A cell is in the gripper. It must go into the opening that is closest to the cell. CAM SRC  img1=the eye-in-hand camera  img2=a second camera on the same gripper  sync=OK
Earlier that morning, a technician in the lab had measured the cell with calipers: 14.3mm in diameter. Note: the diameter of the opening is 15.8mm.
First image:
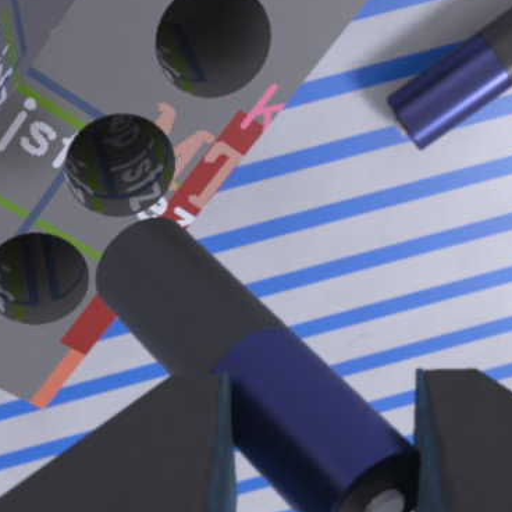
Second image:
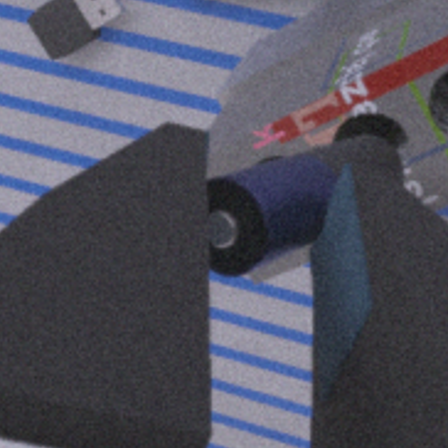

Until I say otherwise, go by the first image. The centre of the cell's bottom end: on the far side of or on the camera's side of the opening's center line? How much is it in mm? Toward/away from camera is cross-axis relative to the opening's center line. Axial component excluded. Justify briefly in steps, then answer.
The first image: tip at (141, 263), opening at (120, 166)
The second image: tip at (368, 173), opening at (370, 148)
Let g be the gap along the axis, d the offset away from the first image's camera, and s the offset to the right in the first image
s ≈ -0.9 mm
In the first image it looks 12.6 mm out along the axis: 0.45 g + 0.89 d + 0.01 s = 12.6
In the second image it looks 4.5 mm out along the axis: 0.4 g - 0.92 d + 0.03 s = 4.5
Solving: g = 20.3 mm, d = 3.9 mm
Answer: far side, 3.9 mm
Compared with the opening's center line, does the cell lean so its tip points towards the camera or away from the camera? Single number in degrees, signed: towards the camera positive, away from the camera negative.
11
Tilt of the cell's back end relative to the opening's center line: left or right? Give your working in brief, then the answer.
Tip at (141, 263)
30 mm back along its center line: (272, 397)
If it were straight, that would be at (181, 399)
The difference has a component of 90.1 px right
At about 8.78 px/mm, that's 90.1 / 8.78 = 10.3 mm
Its back end leans asin(10.3 / 30) = 20° that way, so its tip points left
Answer: right
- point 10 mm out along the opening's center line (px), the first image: (130, 199)
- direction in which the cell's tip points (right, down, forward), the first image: [-0.54, -0.61, 0.58]
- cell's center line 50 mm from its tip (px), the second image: (223, 228)
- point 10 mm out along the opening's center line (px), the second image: (365, 168)
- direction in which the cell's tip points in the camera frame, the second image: [0.57, -0.18, 0.80]
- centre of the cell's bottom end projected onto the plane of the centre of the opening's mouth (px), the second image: (378, 132)
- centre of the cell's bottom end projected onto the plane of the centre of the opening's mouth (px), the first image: (121, 192)
